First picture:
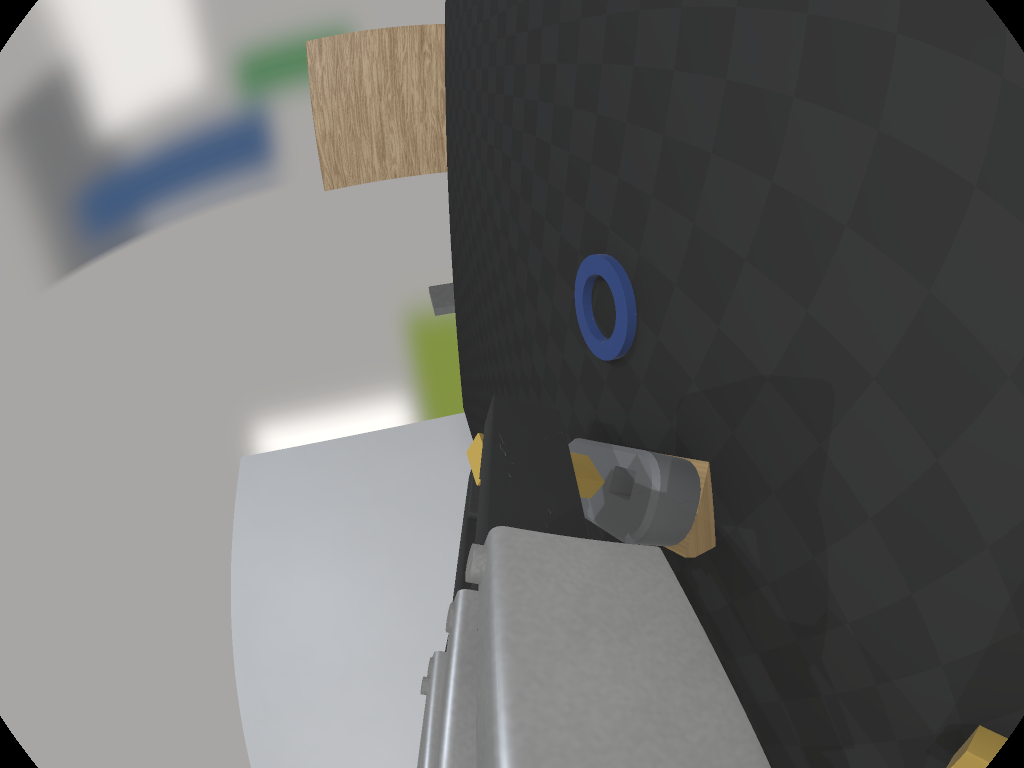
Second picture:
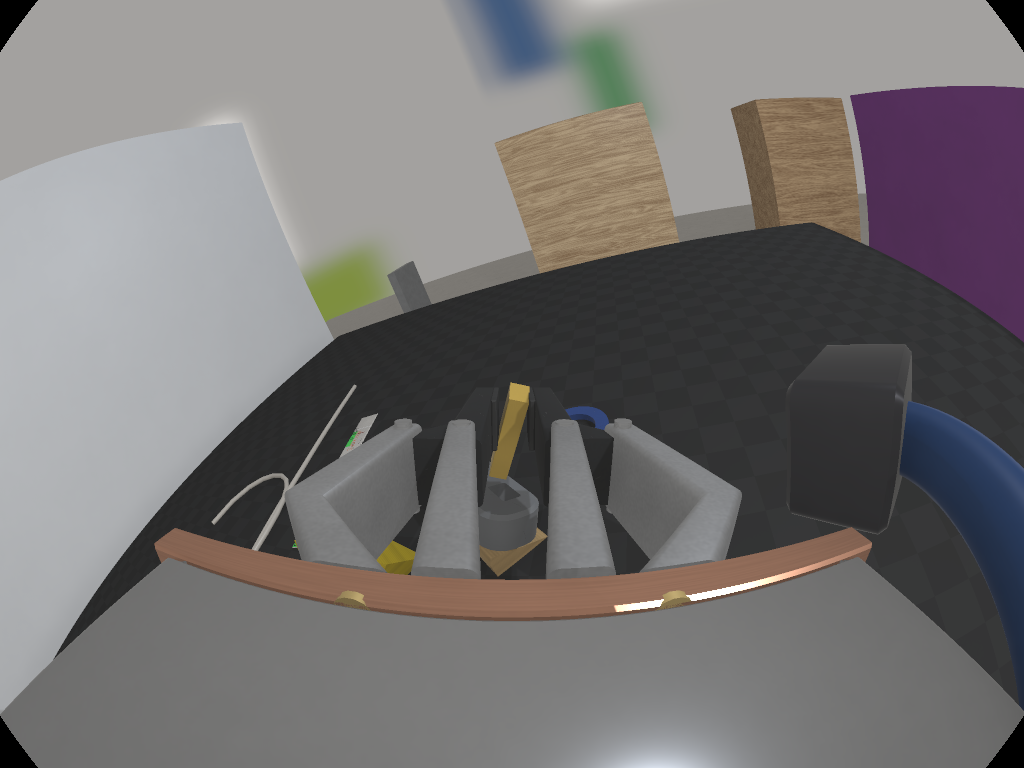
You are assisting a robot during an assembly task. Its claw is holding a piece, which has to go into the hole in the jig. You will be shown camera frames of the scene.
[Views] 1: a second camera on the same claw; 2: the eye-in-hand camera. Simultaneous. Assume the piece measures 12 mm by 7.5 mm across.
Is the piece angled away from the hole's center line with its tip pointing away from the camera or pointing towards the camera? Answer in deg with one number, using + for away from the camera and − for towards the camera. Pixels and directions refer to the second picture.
16
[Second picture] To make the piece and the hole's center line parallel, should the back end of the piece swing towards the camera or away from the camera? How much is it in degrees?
Away, 16 deg
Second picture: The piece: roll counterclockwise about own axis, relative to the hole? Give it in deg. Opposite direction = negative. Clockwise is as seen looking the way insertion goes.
-34
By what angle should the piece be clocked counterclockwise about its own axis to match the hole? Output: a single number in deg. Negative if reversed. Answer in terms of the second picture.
34
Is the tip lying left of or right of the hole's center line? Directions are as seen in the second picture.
Left
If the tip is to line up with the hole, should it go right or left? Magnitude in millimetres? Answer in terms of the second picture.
Right, 3 mm
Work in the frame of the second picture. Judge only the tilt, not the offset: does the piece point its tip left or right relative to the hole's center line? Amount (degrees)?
Left, 10 deg
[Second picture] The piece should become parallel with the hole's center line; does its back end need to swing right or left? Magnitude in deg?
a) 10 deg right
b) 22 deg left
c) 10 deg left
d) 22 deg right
c
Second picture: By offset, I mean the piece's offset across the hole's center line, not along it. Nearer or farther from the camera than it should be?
farther
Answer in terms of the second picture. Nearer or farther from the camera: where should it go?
nearer
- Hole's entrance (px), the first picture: x=621, y=482
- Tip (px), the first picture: x=589, y=476
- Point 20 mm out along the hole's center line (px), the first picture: x=563, y=472
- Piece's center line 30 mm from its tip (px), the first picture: x=509, y=464
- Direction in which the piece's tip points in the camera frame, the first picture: [0.82, 0.25, 0.51]
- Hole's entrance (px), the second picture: x=504, y=491
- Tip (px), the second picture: x=498, y=468
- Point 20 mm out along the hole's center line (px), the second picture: x=505, y=449
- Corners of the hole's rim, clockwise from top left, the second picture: x=487, y=487, x=504, y=482, x=521, y=495, x=503, y=501
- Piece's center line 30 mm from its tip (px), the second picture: x=514, y=412
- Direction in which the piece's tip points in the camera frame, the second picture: [-0.22, 0.84, 0.50]
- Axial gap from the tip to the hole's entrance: 9 mm
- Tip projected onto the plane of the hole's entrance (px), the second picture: x=498, y=487
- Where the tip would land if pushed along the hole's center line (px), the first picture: x=614, y=481
